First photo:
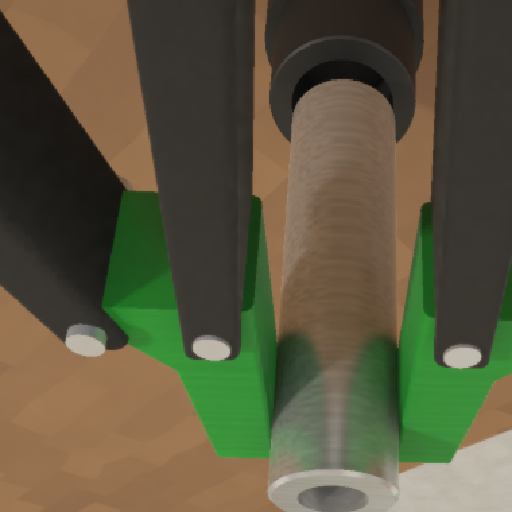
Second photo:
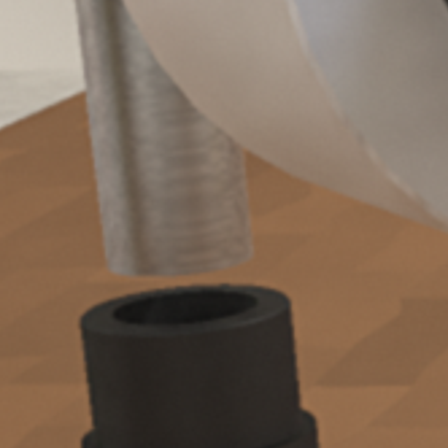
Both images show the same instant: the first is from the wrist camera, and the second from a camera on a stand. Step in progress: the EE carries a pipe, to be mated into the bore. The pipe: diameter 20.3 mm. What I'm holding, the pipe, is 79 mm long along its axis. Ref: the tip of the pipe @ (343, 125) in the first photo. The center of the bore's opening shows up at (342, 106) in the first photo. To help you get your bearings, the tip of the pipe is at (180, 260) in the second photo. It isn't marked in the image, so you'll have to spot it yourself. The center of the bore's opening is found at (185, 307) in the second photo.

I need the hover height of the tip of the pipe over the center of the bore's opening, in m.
0.0069
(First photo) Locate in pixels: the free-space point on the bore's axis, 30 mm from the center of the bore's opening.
(339, 222)
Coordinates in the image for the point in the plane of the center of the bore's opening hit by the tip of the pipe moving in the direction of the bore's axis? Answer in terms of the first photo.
(344, 100)
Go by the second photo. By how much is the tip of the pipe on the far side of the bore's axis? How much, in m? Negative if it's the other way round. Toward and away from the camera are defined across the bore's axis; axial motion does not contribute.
-0.0014
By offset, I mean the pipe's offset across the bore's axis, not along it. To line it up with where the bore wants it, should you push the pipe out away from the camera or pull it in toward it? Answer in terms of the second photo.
Push out
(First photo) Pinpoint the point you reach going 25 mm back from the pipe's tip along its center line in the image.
(341, 225)
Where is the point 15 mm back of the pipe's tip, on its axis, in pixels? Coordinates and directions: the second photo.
(168, 150)
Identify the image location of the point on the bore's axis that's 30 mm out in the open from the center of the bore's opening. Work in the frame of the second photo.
(160, 88)
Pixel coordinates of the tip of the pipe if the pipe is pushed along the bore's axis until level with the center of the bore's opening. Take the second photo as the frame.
(186, 309)
